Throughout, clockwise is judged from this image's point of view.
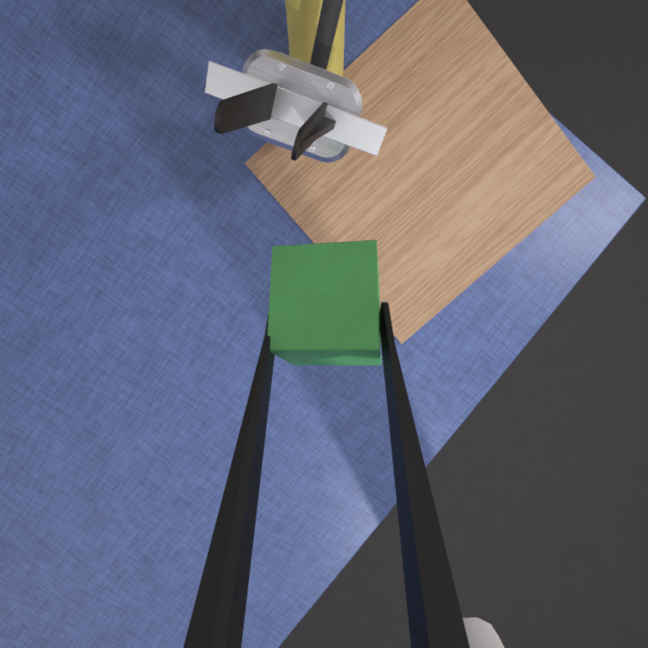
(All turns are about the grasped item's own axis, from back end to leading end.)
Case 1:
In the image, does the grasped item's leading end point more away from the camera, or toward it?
Away

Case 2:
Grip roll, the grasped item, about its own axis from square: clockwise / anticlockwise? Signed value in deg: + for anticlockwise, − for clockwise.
10
